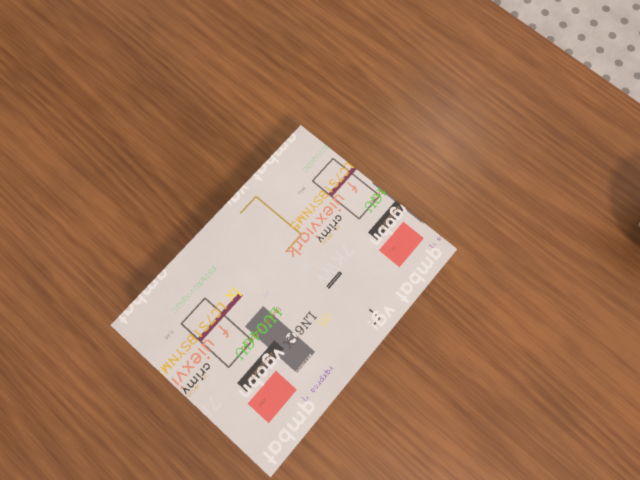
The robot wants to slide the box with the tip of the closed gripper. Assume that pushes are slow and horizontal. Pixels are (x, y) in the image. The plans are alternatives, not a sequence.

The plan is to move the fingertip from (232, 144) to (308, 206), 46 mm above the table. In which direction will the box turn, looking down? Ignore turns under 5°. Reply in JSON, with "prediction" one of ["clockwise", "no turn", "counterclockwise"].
{"prediction": "clockwise"}

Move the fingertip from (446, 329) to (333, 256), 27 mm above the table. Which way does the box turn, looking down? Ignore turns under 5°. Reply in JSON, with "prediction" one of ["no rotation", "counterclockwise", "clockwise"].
{"prediction": "counterclockwise"}

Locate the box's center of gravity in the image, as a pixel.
(289, 292)

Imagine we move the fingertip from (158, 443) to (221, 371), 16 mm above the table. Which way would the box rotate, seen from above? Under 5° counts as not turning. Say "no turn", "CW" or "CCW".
no turn
